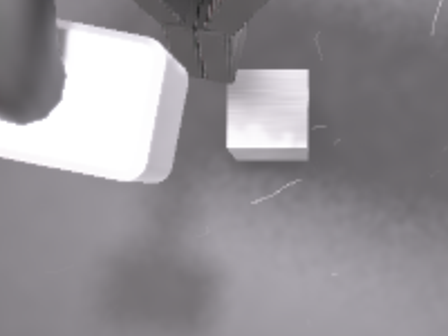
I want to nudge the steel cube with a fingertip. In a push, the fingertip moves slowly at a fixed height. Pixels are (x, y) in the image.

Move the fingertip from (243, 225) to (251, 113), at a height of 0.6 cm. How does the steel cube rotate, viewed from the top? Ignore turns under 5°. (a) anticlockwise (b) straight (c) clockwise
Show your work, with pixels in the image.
In the image, it goes mostly up.
The center of mass is at (270, 117). Projected to the push's height, it's at (271, 121).
The push's line passes left of the center of mass.
Pushing up, left of the center of mass, turns it clockwise.
Answer: c
